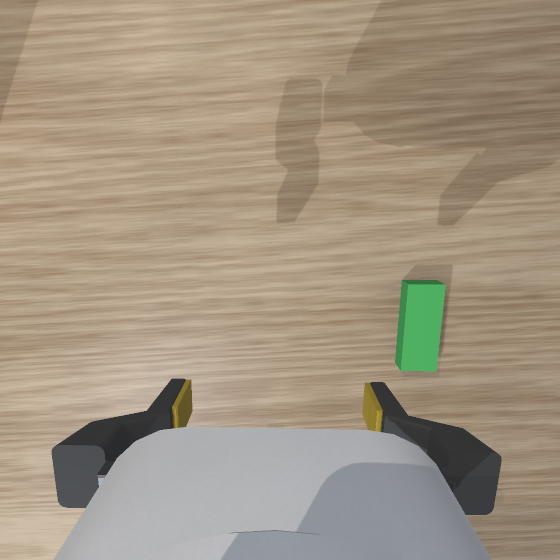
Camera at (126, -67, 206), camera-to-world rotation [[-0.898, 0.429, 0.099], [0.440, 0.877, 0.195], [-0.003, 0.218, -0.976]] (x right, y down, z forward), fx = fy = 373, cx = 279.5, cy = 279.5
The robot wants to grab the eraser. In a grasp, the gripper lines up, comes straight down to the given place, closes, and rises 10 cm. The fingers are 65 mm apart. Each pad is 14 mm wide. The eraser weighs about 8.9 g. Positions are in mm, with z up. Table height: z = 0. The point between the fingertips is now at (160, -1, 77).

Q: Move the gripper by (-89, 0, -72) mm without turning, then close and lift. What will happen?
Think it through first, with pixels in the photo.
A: Open fingertips: (366, 261) and (485, 264)
Their height above the table: 5 mm
Way in: clear.
Between the pads: nothing. They close 4 mm to the side of it.
Answer: The fingers miss it, and close on air.
